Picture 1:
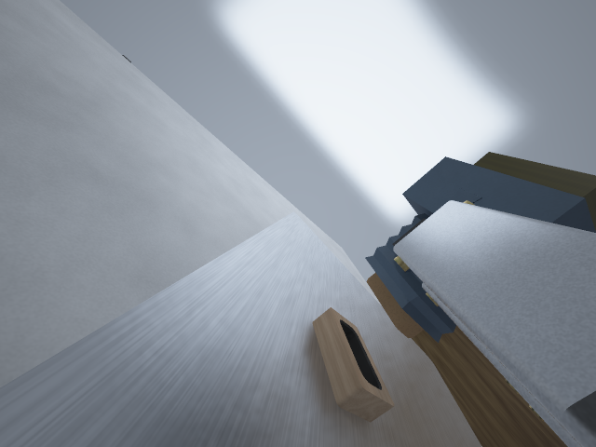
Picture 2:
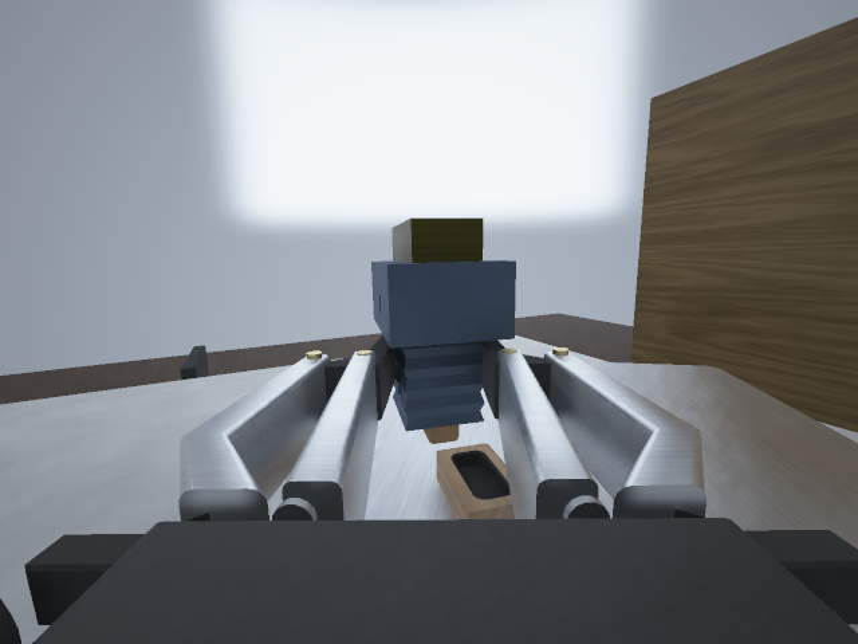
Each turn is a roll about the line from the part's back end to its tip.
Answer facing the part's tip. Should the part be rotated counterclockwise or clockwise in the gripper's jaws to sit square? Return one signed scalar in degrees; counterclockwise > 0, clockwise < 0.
+14
